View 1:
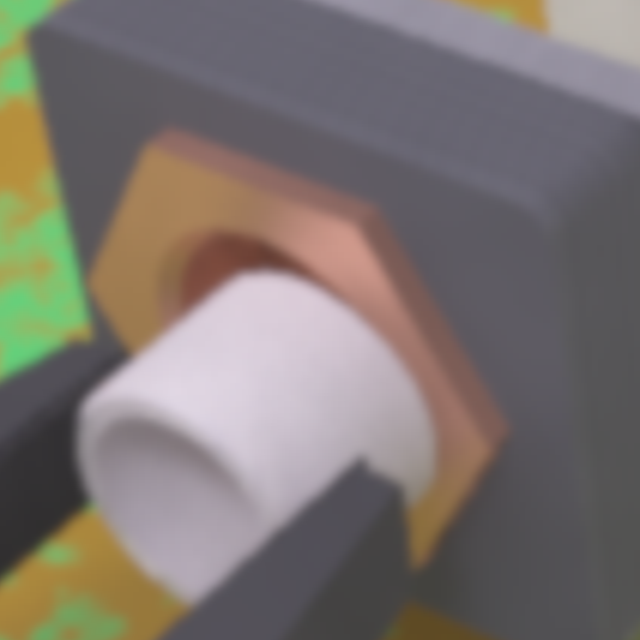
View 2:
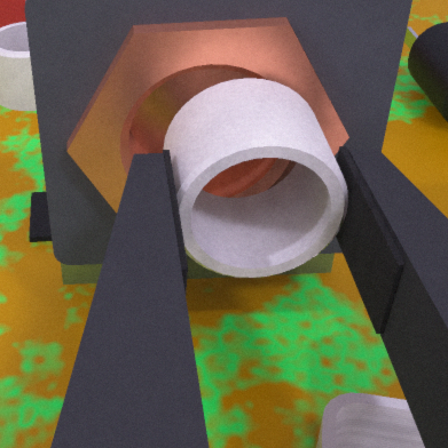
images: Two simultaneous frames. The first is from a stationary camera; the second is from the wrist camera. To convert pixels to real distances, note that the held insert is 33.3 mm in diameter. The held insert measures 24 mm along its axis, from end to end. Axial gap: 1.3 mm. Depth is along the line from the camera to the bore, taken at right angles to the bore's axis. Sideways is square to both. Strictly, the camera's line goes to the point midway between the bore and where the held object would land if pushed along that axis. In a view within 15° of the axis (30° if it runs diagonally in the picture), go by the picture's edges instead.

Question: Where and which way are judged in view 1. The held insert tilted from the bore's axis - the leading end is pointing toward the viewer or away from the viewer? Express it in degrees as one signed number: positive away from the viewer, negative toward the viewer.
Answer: -0.1

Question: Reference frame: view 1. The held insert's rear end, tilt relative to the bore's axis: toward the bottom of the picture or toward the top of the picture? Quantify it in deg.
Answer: Up, 0.2°

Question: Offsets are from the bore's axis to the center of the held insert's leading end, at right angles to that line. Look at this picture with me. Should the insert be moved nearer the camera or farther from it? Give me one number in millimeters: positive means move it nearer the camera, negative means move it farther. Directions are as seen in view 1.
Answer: -4.2 mm

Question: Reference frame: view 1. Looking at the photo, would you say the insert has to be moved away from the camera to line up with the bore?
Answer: Yes
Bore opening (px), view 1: (282, 365)
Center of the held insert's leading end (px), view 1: (322, 394)
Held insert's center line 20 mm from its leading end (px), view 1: (209, 491)
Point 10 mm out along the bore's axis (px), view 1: (226, 412)
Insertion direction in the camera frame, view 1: [0.56, -0.57, 0.60]
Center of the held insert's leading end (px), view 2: (240, 148)
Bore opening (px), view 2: (207, 144)
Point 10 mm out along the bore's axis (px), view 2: (213, 170)
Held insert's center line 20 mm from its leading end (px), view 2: (256, 203)
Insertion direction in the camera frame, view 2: [-0.01, -0.61, 0.80]
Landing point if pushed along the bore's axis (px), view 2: (239, 144)
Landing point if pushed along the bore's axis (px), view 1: (329, 387)

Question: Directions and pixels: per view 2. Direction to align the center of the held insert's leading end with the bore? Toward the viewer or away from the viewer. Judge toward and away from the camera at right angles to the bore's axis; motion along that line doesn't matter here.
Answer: Toward

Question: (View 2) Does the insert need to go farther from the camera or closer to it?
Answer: Closer to the camera, by 2.3 mm.
